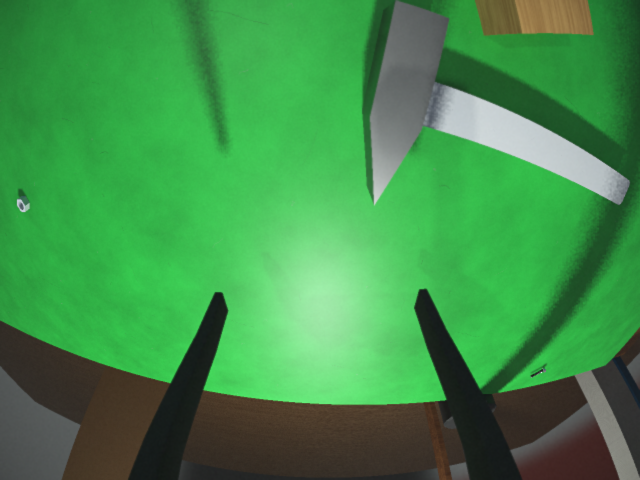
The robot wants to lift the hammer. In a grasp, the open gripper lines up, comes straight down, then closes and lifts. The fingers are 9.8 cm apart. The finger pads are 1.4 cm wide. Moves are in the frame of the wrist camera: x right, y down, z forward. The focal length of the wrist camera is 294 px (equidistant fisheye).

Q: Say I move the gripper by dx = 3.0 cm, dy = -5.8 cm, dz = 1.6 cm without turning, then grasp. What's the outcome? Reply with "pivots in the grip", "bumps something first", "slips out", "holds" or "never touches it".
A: pivots in the grip
